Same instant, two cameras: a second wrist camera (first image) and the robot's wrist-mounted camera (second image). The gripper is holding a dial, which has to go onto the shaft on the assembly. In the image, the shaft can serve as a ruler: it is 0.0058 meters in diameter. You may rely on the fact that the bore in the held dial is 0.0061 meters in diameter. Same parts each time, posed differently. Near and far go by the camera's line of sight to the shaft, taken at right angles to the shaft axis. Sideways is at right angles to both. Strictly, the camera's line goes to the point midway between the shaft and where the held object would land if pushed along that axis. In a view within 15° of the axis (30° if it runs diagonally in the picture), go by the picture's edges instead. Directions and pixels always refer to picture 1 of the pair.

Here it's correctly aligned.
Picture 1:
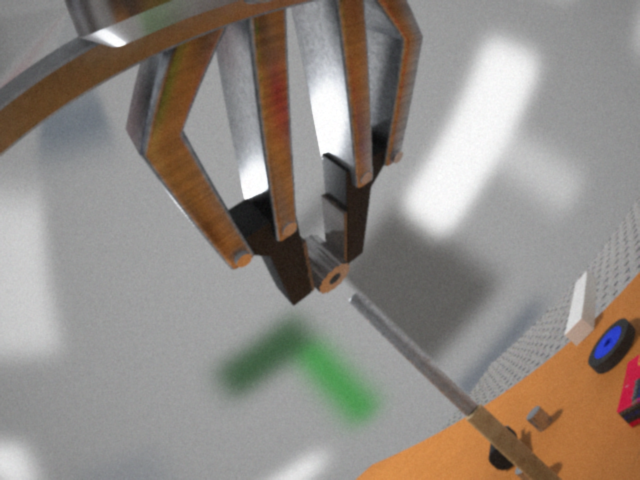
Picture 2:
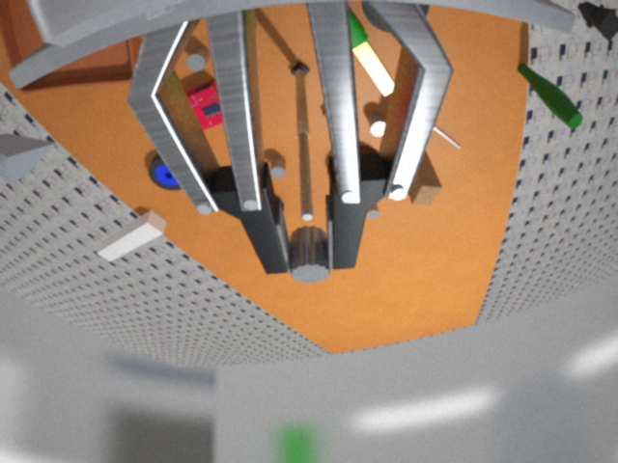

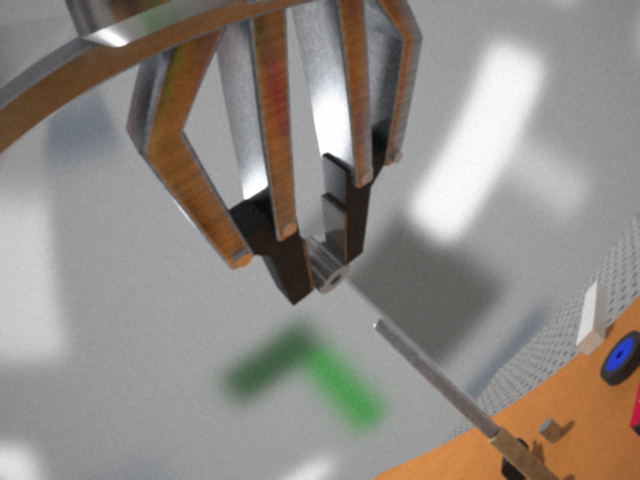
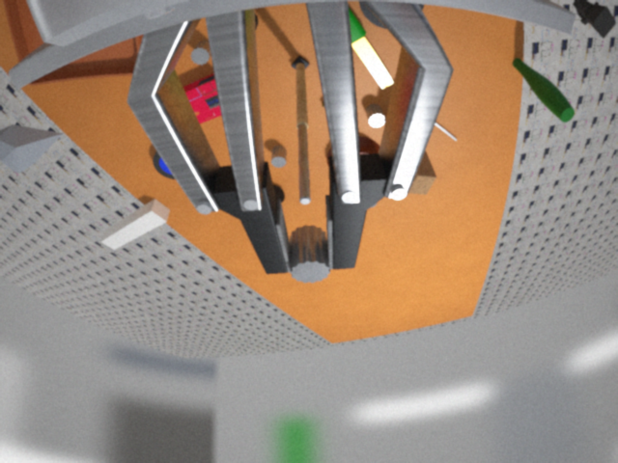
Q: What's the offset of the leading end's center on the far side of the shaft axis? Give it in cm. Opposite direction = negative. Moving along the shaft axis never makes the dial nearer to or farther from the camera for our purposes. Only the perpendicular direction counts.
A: -0.37
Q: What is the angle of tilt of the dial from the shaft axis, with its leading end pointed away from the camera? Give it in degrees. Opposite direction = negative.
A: 6
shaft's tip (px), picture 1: (378, 322)
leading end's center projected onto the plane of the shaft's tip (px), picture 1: (377, 320)
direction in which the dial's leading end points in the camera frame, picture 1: [0.66, 0.63, -0.41]
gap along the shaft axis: 2.39 cm

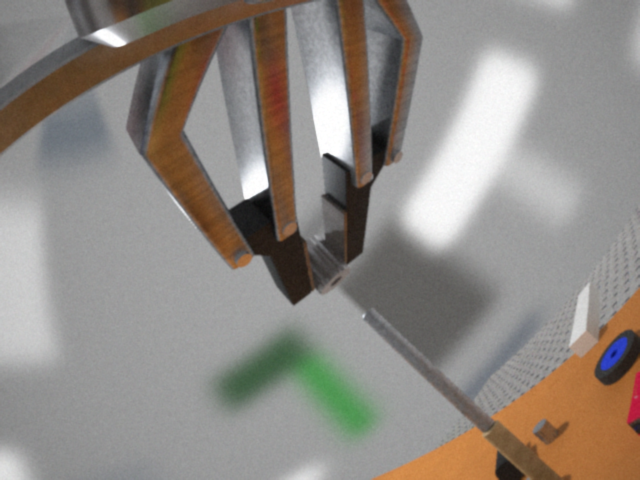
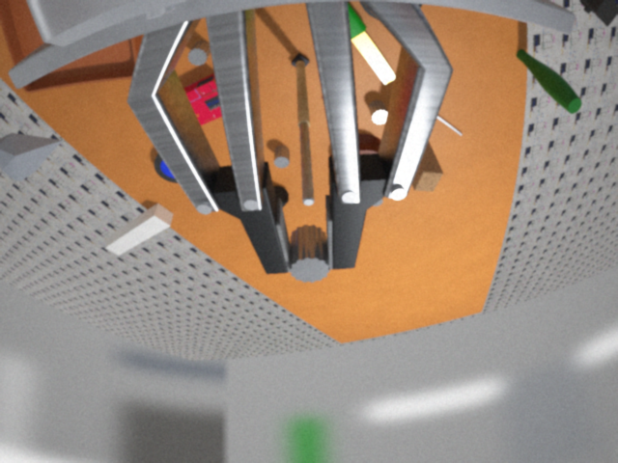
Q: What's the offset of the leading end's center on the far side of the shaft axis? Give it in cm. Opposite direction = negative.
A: 0.20
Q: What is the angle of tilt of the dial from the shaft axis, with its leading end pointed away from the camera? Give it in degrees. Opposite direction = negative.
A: 11
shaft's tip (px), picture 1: (367, 313)
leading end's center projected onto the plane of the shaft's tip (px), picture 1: (369, 313)
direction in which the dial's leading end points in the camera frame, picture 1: [0.64, 0.69, -0.34]
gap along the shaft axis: 1.92 cm
